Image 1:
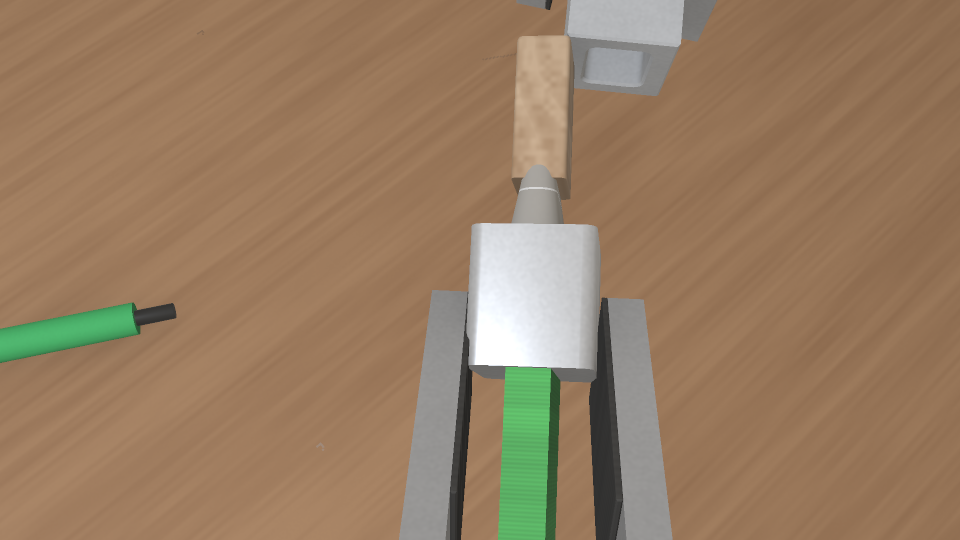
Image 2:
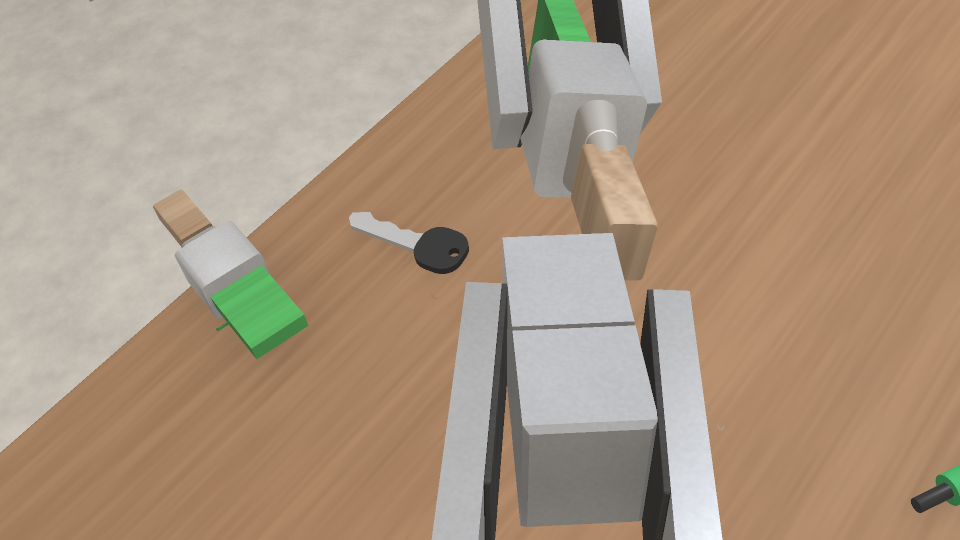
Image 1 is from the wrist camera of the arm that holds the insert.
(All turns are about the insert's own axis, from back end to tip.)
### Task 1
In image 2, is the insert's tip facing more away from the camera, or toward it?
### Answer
toward
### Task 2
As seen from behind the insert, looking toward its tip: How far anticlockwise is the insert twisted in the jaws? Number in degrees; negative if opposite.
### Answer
7
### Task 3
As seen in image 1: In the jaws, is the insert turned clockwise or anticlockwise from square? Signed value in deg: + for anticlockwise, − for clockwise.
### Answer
7
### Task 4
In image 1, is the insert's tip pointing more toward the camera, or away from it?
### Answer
away
